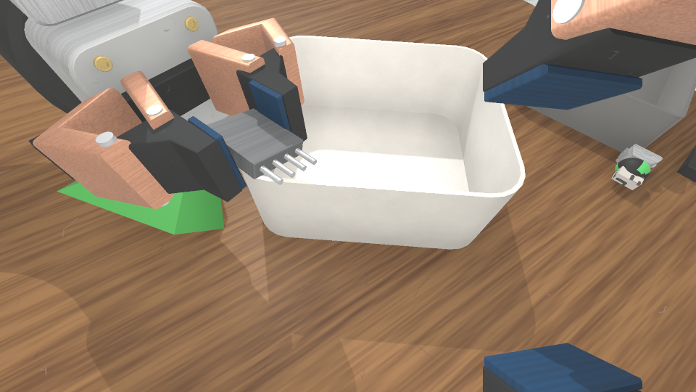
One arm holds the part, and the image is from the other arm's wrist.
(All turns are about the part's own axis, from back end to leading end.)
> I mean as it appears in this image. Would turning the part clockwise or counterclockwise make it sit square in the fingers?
counterclockwise

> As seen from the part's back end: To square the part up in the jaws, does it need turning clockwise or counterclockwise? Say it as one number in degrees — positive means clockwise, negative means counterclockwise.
16

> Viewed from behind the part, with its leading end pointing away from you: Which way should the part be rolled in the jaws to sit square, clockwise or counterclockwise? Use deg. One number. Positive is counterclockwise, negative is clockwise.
-16

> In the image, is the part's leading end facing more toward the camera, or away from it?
toward

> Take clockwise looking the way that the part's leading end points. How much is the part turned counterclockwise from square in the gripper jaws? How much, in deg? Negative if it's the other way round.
16
